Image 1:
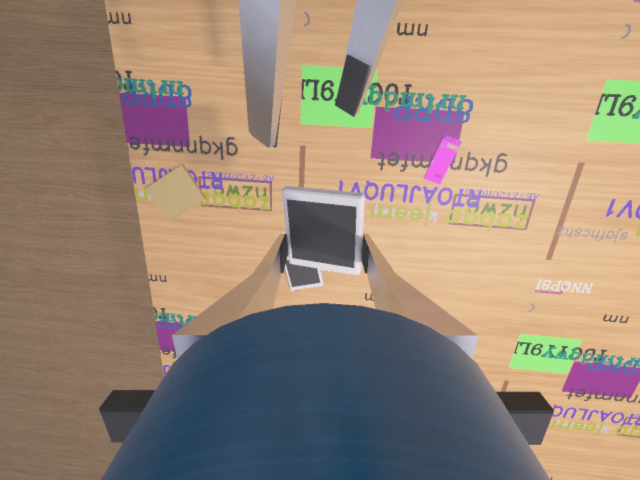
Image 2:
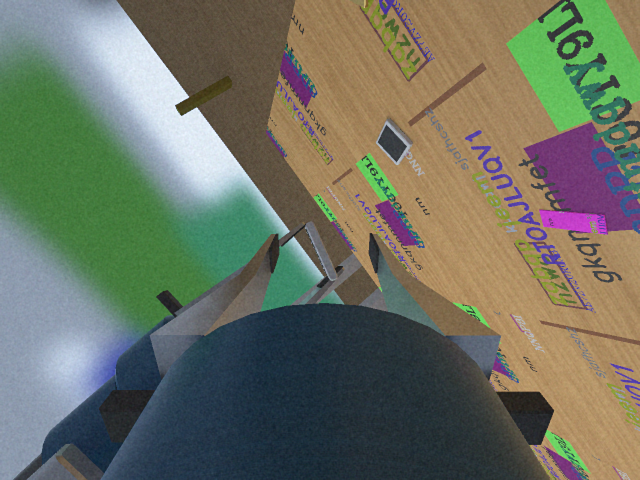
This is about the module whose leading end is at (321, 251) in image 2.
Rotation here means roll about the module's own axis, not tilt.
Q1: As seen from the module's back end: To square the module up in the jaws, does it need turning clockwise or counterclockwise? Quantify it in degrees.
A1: clockwise, 17°
